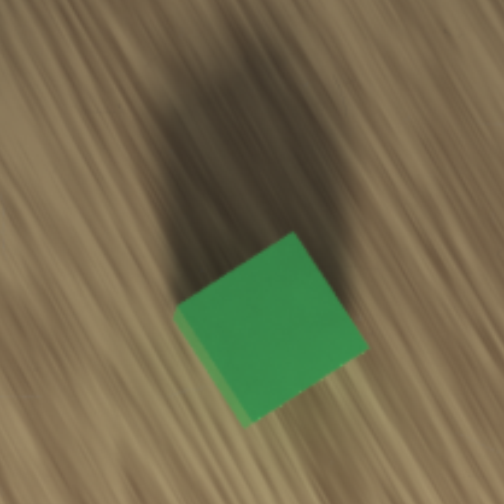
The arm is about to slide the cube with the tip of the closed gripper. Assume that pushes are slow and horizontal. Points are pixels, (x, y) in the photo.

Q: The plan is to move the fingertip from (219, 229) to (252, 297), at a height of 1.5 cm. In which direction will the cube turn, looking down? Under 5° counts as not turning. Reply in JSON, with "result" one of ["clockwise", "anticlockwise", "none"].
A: {"result": "none"}
